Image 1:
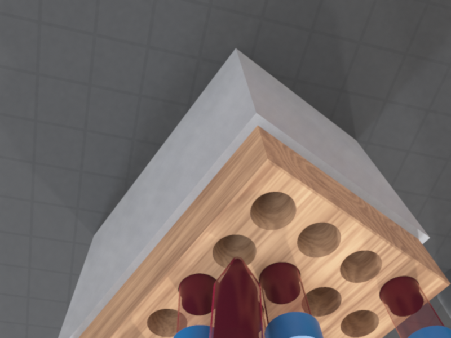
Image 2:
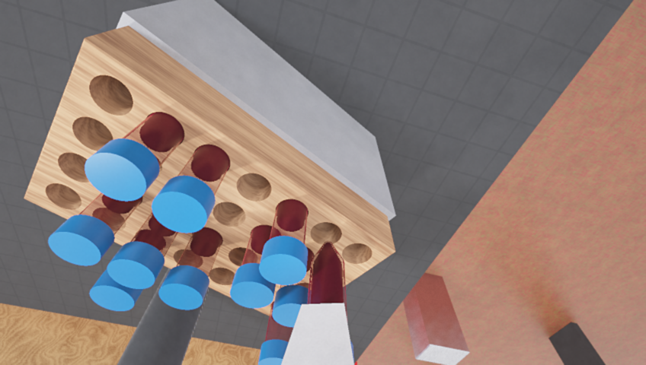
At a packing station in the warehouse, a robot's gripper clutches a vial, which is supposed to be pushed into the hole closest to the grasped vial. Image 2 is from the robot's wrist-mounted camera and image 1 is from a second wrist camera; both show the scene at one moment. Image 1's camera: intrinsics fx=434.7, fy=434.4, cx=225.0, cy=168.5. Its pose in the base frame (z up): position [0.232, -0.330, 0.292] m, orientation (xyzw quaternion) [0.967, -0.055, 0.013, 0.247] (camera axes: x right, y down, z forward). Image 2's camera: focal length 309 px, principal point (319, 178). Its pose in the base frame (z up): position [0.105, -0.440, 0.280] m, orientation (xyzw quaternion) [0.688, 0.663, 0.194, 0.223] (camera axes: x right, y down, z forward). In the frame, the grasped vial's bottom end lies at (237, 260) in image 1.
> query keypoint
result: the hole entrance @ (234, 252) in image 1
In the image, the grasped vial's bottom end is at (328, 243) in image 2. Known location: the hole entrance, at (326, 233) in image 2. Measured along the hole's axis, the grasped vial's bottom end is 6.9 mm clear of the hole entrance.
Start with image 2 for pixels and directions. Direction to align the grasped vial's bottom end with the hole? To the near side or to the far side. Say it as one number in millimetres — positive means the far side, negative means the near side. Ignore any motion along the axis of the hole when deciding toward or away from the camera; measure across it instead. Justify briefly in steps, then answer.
Image 2: tip at (328, 243), hole at (326, 233)
Image 1: tip at (237, 260), hole at (234, 252)
Let g be the gap along the axis, d the offset away from image 2's camera, and s the offset to the right in image 2
s ≈ 1.2 mm
In image 2 it looks 5.4 mm out along the axis: 0.7 g + 0.71 d = 5.4
In image 1 it looks 0.9 mm across the axis (right is positive): 1.0 d + 0.04 s = 0.9
Solving: g = 6.9 mm, d = 0.9 mm
=> -0.9
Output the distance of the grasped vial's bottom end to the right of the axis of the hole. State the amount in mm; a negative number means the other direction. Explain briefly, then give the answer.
Tip at (328, 243), hole at (326, 233)
Gap along the axis ≈ 6.9 mm
Pushed straight in, it lands at (328, 234)
Its miss has a component of 2.1 px right
Scale that way ≈ 1.74 px/mm
Offset = 2.1 / 1.74 = 1.2 mm
=> 1.2
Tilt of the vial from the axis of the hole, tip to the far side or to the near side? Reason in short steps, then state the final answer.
Tip at (328, 243)
30 mm back along its center line: (327, 286)
If it were straight, that would be at (327, 290)
The difference has a component of 3.6 px to the near side
At about 1.32 px/mm, that's 3.6 / 1.32 = 2.7 mm
Its tail end leans asin(2.7 / 30) = 5° that way, so its tip points to the far side
=> far side
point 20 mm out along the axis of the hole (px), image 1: (238, 287)
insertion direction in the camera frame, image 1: [-0.05, -0.48, 0.88]
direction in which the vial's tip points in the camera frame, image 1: [0.04, -0.49, 0.87]
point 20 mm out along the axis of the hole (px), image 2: (325, 261)
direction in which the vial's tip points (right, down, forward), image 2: [0.04, -0.49, 0.87]
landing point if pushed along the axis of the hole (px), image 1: (236, 249)
